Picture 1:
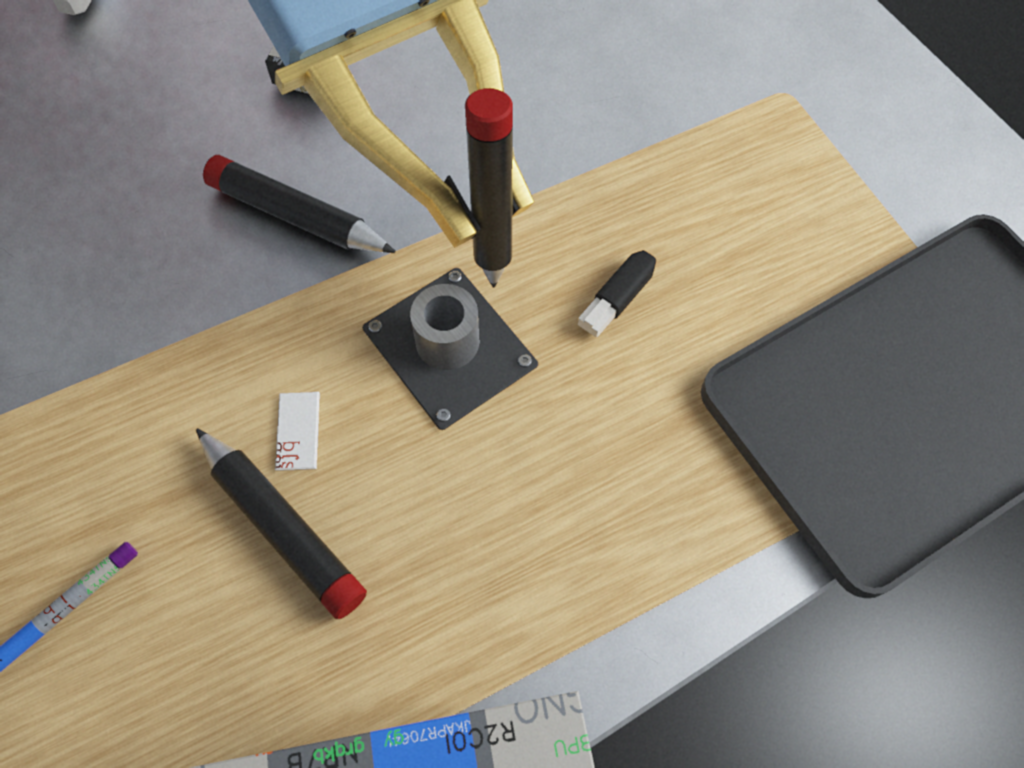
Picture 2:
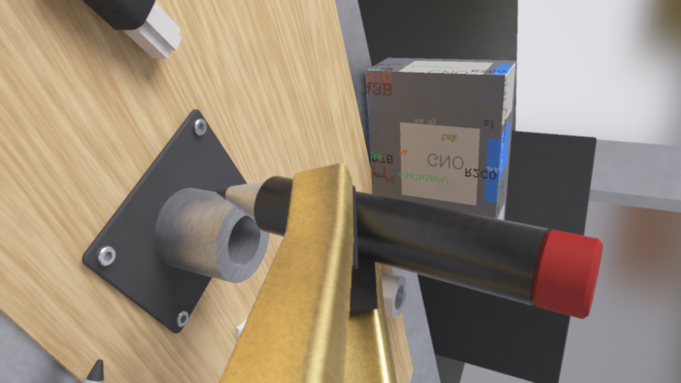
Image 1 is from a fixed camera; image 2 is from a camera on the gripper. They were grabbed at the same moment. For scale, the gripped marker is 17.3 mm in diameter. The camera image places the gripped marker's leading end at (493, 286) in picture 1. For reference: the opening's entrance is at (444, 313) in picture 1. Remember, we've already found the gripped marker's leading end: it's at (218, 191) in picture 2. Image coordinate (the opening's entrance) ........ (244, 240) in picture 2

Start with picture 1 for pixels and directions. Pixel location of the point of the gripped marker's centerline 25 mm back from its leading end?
(492, 252)

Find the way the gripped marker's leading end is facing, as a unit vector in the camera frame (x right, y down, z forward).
[0.00, 0.50, 0.87]

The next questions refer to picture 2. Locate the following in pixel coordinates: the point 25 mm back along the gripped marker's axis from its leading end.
(278, 205)

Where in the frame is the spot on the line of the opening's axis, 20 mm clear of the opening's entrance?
(292, 251)

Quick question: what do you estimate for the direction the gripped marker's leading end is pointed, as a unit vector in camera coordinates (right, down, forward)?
[-0.85, -0.17, 0.50]

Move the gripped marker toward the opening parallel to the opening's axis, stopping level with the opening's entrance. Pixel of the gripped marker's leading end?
(215, 190)

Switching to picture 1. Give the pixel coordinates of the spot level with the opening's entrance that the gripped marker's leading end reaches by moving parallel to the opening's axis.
(493, 287)

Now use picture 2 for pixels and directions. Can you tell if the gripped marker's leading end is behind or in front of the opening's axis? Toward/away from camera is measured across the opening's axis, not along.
In front

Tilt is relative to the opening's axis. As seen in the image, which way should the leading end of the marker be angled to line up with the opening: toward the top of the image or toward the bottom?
bottom

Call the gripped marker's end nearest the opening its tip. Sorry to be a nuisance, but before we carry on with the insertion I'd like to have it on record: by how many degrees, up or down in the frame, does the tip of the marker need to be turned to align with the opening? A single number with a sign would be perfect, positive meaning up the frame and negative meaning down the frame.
-3°

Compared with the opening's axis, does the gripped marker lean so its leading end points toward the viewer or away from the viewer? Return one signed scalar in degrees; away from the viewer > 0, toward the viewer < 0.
5

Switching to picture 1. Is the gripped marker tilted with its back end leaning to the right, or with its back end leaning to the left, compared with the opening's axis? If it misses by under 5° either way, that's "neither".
neither
